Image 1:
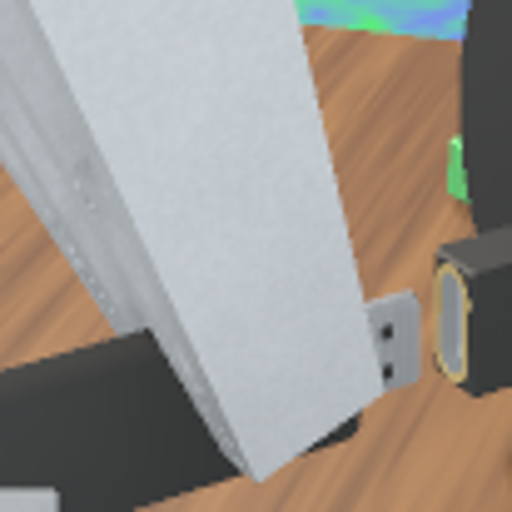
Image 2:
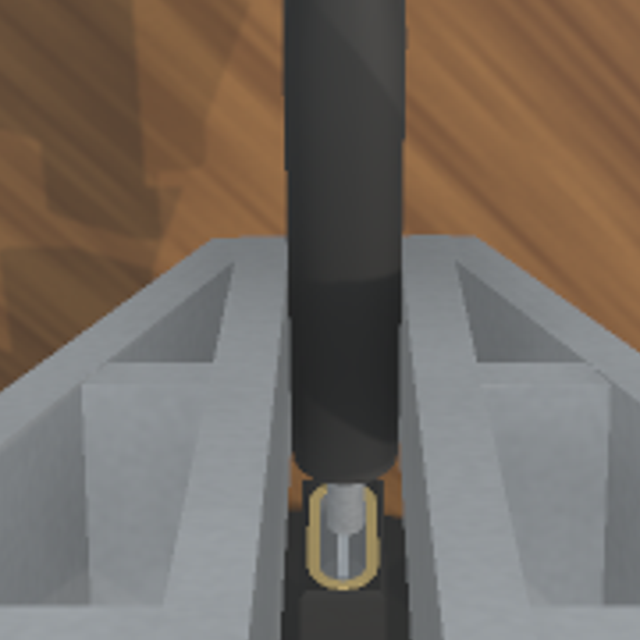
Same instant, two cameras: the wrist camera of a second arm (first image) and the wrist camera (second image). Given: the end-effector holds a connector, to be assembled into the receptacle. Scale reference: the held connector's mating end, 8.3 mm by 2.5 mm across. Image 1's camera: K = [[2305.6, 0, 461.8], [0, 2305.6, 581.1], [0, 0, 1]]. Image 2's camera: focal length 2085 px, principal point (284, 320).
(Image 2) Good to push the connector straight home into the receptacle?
Yes. It's lined up and straight, so slide it straight in.
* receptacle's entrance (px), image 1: (451, 324)
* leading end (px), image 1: (413, 335)
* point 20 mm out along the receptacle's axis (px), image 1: (239, 389)
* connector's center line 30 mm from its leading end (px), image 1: (80, 438)
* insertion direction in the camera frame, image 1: [0.83, -0.31, 0.46]
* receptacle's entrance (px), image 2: (342, 533)
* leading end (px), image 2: (345, 494)
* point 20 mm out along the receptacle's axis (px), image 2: (342, 309)
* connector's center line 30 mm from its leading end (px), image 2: (344, 127)
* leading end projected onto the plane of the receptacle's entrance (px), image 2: (345, 533)
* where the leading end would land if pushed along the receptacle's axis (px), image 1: (450, 324)
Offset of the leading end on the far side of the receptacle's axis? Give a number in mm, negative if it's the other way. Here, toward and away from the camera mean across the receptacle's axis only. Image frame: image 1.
0.2
